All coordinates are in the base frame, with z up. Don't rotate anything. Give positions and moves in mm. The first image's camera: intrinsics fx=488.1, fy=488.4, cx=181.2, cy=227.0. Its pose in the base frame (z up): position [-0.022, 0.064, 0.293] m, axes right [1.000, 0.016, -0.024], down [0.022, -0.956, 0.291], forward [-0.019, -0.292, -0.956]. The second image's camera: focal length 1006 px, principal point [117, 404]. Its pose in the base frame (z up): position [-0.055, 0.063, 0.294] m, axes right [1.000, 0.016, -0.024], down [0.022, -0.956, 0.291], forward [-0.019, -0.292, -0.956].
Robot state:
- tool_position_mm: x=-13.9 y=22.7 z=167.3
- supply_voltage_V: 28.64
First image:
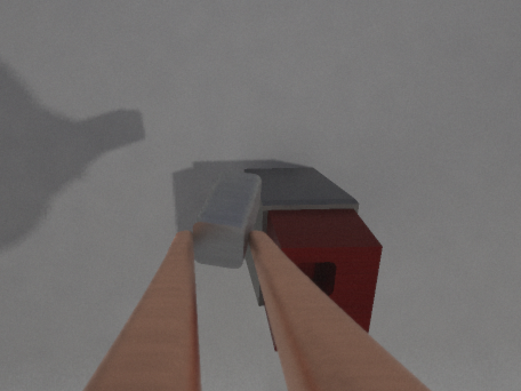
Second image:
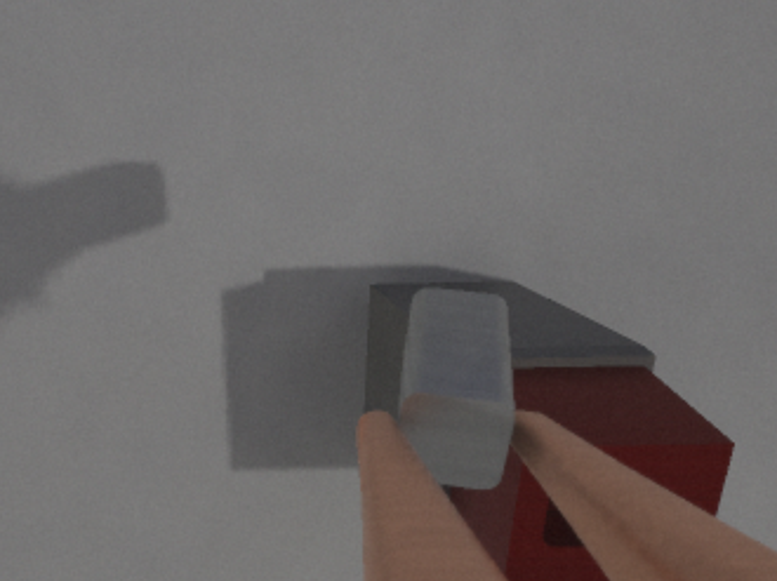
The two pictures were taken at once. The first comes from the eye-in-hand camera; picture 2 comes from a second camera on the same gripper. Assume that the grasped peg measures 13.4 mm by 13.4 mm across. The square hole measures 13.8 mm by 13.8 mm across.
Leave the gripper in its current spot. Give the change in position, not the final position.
x=0.0 y=0.0 z=0.0

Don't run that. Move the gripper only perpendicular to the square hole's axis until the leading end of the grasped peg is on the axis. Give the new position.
x=14.7 y=-10.3 z=162.4
